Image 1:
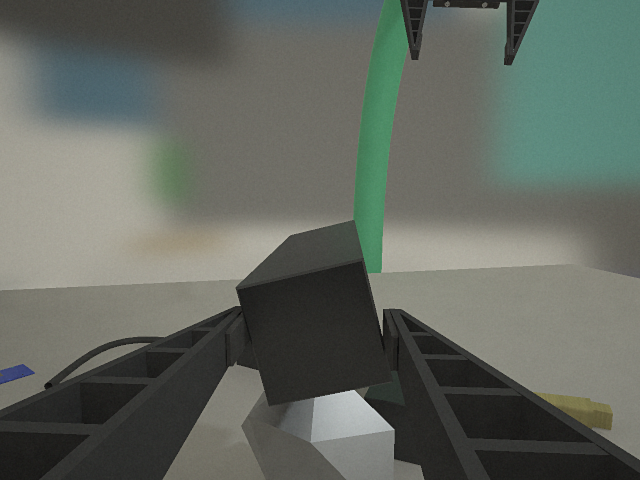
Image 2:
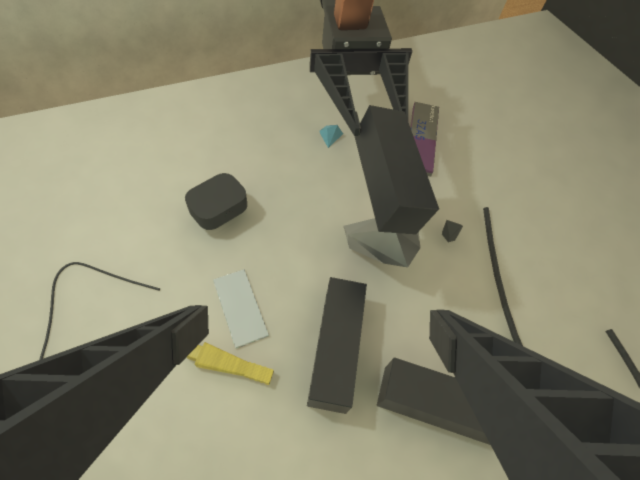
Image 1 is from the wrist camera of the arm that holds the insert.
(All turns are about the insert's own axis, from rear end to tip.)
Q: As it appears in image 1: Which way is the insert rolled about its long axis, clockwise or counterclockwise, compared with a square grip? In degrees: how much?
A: counterclockwise, 13.9 deg
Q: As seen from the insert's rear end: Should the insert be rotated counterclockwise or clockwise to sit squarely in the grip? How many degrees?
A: clockwise, 13.9 deg
